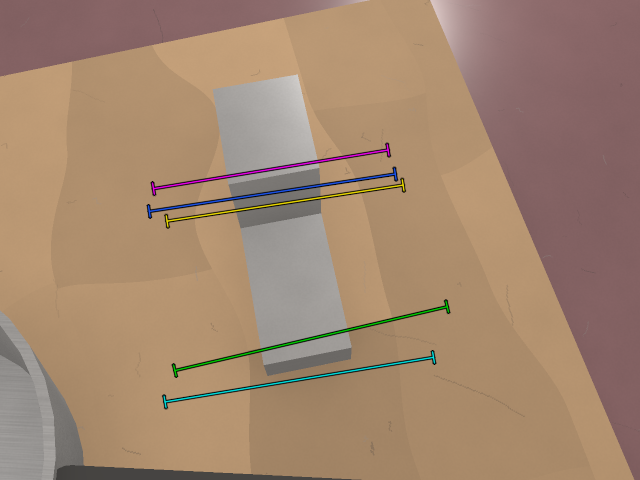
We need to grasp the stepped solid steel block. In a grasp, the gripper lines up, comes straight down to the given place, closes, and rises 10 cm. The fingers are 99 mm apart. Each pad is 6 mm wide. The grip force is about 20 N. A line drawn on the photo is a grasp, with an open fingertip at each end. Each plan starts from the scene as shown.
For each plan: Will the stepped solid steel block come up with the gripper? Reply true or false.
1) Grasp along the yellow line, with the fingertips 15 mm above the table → true
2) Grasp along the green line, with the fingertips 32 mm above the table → false
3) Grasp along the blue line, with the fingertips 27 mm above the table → true
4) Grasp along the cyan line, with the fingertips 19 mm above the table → false
